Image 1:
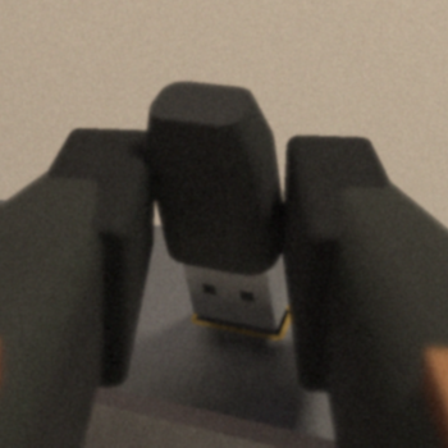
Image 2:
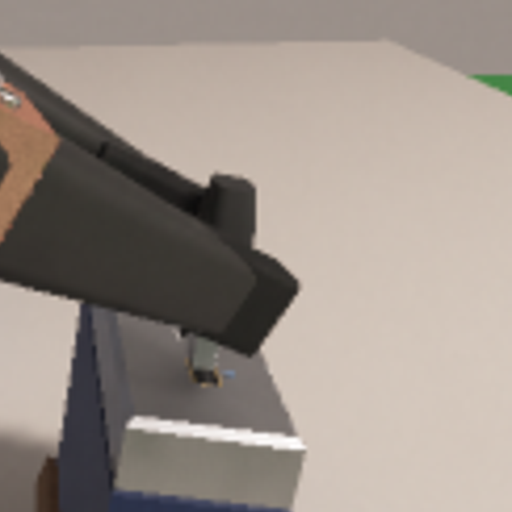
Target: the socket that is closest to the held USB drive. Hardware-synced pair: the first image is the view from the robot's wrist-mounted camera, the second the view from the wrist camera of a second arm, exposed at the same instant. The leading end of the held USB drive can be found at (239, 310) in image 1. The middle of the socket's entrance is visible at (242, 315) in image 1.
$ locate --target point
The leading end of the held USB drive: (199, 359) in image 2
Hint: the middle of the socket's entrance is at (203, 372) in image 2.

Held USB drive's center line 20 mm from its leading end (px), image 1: (218, 197)
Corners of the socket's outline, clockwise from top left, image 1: (207, 294), (290, 310), (279, 336), (194, 320)
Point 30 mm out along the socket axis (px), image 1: (210, 142)
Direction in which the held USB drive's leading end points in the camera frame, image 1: [0.12, 0.83, 0.54]
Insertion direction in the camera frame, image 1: [0.12, 0.83, 0.54]
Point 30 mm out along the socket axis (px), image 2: (233, 221)
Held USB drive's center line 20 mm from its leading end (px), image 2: (219, 258)
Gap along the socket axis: 2.7 mm
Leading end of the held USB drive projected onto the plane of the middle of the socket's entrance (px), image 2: (196, 372)
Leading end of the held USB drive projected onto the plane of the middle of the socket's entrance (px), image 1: (242, 323)
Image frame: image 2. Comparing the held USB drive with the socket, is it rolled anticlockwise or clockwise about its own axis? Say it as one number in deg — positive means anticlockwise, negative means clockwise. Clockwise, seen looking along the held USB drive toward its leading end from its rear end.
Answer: 0
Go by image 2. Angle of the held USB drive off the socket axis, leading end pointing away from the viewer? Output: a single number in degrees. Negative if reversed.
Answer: 0
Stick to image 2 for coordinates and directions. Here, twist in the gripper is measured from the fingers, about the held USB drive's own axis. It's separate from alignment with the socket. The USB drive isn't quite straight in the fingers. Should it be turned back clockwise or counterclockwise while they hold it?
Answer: It should be turned back counterclockwise, 20 degrees.
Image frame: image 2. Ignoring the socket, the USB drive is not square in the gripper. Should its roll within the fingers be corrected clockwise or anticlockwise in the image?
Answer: Anticlockwise
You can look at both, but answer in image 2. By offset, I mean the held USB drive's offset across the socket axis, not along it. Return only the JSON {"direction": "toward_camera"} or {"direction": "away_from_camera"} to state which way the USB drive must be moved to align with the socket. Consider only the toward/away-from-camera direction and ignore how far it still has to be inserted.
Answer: {"direction": "away_from_camera"}
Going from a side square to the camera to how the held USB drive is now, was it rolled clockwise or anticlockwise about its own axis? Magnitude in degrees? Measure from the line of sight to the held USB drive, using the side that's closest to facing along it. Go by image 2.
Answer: Hard to tell from this view: somewhere between 4 degrees anticlockwise and 36 degrees anticlockwise. I'd look again from closer, or from another side.
